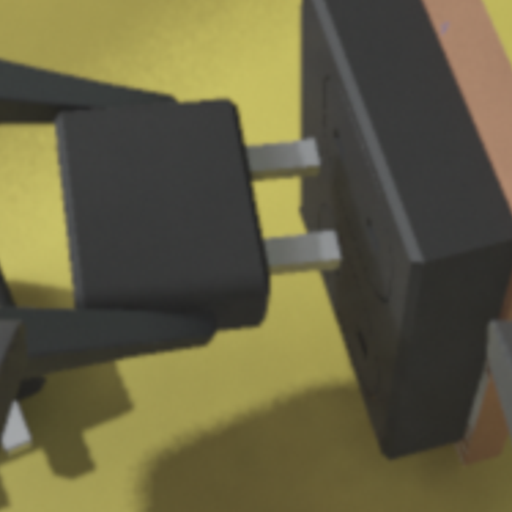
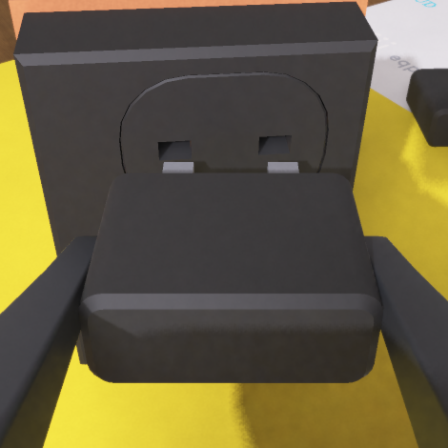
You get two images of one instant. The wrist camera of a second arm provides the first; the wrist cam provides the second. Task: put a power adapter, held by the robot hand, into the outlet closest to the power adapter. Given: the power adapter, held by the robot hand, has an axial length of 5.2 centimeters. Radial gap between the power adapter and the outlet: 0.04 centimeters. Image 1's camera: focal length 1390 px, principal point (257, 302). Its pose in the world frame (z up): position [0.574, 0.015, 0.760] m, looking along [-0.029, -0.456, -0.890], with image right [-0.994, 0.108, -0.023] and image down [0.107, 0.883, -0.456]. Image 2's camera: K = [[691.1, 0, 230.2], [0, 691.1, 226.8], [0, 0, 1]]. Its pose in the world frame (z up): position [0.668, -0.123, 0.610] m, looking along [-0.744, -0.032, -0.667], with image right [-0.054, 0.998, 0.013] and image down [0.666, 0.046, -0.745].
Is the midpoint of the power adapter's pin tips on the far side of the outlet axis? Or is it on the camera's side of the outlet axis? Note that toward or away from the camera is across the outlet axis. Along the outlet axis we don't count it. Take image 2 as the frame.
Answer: Far side
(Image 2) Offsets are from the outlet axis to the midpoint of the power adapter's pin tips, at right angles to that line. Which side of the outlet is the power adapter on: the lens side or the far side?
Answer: the far side
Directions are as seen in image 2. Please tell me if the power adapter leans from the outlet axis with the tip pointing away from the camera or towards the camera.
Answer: Away
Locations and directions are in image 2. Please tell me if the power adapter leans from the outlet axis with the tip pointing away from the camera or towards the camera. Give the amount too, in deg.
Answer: Away, 7°
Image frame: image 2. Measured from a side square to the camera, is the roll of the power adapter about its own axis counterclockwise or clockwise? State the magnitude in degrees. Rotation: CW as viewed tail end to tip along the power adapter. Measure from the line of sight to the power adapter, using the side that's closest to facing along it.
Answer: 0°
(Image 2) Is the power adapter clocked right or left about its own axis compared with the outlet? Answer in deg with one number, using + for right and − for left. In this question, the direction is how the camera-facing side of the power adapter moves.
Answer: 0
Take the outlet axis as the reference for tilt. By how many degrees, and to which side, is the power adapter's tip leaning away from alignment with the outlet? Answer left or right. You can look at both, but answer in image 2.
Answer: 5 degrees, right
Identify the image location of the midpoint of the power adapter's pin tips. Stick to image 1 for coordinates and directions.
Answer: (328, 202)
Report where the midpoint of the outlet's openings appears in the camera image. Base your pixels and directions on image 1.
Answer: (356, 189)
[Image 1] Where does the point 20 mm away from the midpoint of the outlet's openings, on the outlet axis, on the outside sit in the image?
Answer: (259, 214)
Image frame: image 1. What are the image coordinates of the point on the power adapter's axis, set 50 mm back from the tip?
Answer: (78, 227)
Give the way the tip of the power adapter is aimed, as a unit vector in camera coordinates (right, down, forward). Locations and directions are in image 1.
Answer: [0.98, -0.11, 0.14]
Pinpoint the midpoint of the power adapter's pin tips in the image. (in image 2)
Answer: (230, 168)
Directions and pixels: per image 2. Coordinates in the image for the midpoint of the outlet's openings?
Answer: (225, 147)
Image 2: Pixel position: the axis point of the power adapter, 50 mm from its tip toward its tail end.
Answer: (230, 336)
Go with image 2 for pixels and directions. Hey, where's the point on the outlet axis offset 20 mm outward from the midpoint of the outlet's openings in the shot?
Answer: (235, 206)
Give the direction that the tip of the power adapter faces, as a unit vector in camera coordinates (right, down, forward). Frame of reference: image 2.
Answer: [0.00, -0.59, 0.81]
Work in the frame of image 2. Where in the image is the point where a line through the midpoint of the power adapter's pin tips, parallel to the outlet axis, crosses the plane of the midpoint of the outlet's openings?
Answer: (227, 152)
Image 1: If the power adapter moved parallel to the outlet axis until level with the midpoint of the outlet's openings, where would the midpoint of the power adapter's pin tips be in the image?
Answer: (356, 195)
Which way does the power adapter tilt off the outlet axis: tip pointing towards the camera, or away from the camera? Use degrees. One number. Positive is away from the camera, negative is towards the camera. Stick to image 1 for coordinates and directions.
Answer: +2
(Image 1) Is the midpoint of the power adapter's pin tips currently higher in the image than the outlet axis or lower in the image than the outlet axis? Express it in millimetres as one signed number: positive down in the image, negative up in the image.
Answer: +1.1
